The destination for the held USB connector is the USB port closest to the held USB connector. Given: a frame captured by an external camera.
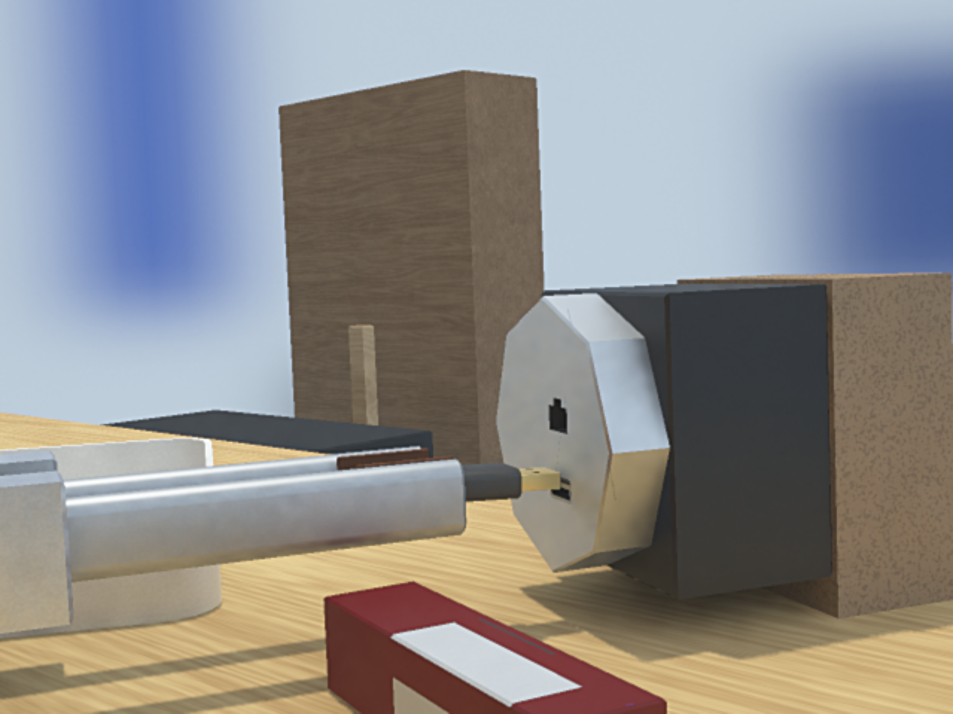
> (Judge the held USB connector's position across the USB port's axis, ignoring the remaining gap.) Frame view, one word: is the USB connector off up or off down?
up
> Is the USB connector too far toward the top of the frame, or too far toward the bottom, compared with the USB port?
Too far toward the top
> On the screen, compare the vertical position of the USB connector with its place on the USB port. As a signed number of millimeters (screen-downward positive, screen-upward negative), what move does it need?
+3.2 mm
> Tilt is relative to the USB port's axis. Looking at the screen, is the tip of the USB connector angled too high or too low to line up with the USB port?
Too low
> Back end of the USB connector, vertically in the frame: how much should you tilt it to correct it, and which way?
3°, down
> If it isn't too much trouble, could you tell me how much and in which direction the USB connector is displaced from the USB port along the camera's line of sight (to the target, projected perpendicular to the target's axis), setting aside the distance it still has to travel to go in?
1.5 mm away from the camera
